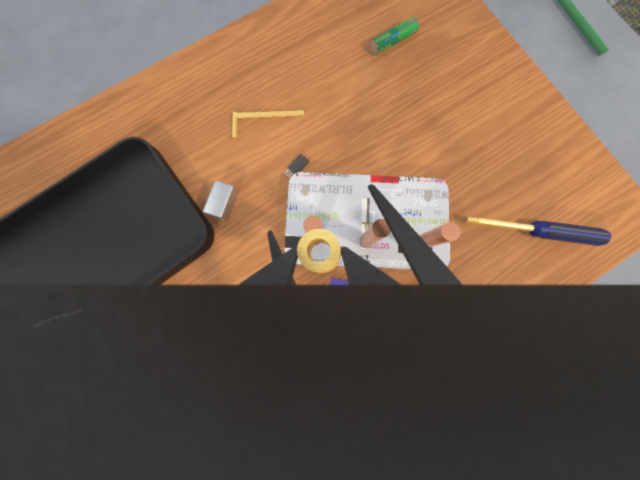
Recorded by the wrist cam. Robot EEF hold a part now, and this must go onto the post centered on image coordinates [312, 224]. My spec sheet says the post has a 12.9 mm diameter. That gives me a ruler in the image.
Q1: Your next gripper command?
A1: Swing the part's top 5° to the right, pivoting on its bottom. Move the part 6 mm to the left and 19 mm toward the top of the picture. Then slide it straight on.
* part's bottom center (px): (321, 253)
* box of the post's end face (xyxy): [303, 215, 322, 234]
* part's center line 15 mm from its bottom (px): (319, 251)
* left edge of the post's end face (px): (303, 224)
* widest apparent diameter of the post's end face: 19 px
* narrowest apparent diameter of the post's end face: 19 px
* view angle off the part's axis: 7°
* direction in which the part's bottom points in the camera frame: [0.09, 0.15, 0.98]
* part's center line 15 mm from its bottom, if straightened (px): (321, 251)
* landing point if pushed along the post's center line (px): (321, 254)
